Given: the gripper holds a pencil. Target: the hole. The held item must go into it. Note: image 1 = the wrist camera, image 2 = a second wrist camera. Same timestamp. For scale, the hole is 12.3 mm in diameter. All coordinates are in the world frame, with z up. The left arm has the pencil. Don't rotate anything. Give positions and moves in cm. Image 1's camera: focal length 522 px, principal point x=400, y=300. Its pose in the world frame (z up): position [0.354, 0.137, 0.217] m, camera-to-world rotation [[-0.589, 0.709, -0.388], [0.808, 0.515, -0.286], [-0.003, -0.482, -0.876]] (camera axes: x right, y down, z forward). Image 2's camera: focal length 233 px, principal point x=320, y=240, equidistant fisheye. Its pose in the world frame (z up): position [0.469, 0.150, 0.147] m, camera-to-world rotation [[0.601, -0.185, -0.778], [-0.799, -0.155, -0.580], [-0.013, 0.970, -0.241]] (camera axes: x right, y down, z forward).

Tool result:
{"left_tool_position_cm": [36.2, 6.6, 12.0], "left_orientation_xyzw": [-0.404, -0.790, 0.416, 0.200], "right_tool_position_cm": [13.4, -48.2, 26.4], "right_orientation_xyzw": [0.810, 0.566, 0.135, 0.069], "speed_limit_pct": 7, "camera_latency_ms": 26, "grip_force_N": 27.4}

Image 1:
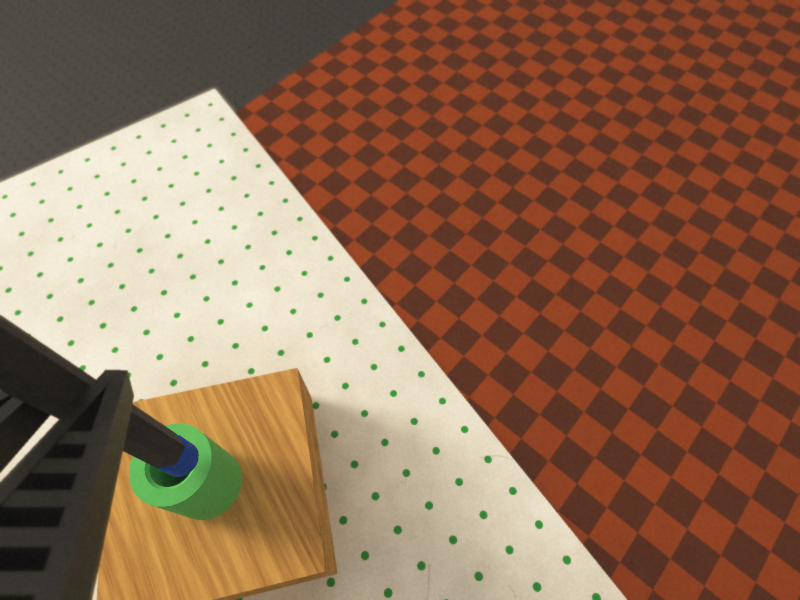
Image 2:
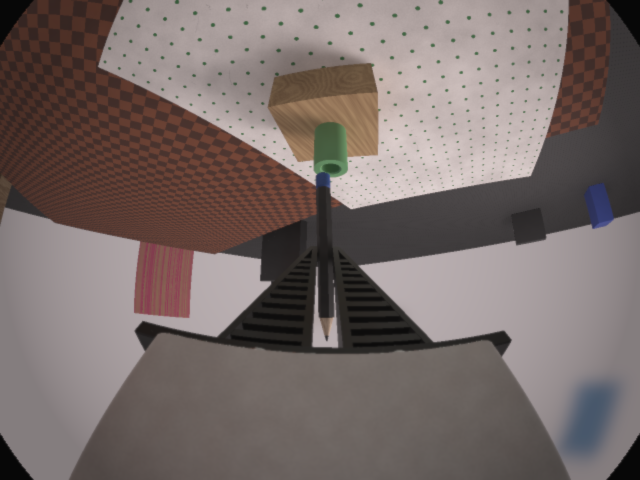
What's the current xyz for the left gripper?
[36.2, 6.6, 12.0]
